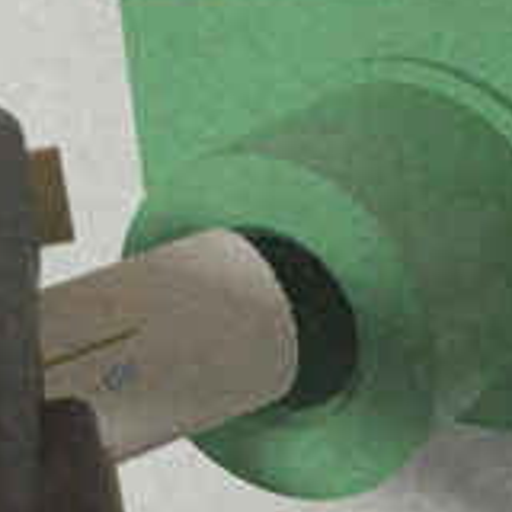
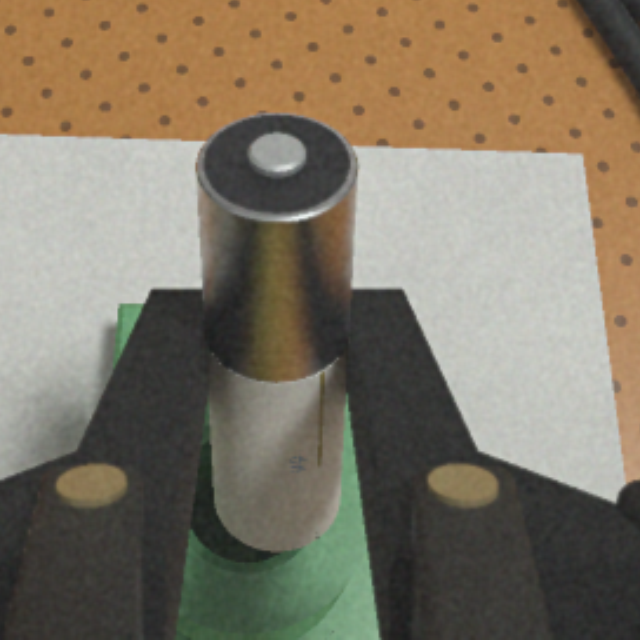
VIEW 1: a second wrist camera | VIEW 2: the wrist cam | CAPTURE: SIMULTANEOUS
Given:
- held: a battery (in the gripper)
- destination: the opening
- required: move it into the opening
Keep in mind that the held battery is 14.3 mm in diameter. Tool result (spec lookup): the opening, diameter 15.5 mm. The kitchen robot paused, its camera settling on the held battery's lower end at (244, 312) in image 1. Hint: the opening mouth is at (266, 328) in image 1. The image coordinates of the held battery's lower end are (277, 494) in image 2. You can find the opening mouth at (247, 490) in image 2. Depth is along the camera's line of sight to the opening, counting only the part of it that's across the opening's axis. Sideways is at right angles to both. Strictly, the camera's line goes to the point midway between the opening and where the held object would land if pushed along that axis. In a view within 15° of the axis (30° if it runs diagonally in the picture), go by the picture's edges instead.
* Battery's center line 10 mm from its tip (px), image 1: (141, 352)
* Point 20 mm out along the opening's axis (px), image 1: (128, 421)
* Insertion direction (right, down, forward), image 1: [0.65, -0.21, 0.73]
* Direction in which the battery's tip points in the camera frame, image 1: [0.88, -0.23, 0.42]
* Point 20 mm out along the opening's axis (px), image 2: (250, 450)
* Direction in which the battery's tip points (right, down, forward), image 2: [0.00, 0.80, 0.59]
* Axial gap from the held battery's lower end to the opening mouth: 4.9 mm
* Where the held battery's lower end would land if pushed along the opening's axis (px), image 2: (275, 503)
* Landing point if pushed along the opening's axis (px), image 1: (276, 291)
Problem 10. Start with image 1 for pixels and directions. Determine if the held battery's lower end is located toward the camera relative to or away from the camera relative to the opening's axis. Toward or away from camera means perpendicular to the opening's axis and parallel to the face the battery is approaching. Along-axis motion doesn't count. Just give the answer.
Toward
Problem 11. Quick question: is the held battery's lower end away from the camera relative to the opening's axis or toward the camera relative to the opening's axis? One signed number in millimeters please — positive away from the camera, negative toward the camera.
-3.0
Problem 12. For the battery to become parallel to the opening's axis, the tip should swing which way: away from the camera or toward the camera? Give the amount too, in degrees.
20 degrees away
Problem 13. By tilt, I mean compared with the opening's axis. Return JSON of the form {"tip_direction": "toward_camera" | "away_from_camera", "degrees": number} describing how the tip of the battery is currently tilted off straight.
{"tip_direction": "toward_camera", "degrees": 20}
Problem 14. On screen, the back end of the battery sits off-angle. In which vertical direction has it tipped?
Up
